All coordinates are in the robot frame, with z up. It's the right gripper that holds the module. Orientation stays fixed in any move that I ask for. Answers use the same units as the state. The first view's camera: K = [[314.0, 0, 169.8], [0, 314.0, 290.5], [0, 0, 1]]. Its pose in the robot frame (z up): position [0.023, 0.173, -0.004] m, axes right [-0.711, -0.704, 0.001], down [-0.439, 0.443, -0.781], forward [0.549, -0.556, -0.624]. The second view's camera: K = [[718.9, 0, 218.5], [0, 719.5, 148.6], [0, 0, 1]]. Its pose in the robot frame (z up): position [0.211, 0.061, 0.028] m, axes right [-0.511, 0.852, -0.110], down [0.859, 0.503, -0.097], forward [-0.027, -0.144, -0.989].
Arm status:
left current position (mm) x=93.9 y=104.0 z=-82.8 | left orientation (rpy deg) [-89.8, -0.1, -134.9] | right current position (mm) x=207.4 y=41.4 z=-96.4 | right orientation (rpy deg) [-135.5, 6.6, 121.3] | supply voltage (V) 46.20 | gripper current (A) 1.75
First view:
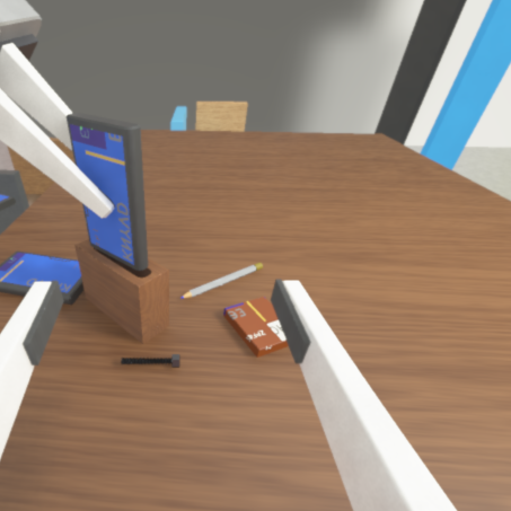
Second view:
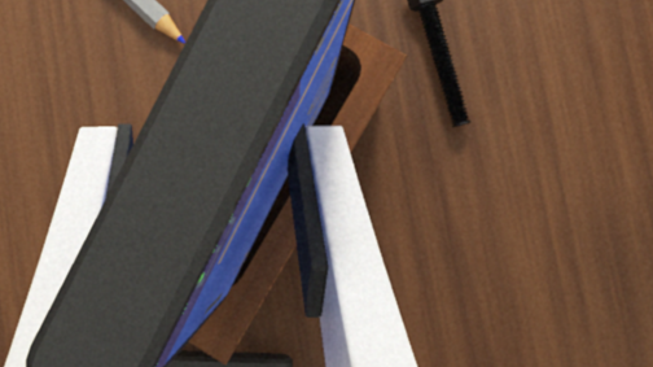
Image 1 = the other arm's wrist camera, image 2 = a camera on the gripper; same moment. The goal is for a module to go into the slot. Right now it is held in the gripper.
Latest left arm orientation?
[-89.8, -0.1, -134.9]

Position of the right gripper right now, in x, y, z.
x=207.4 y=41.4 z=-96.4
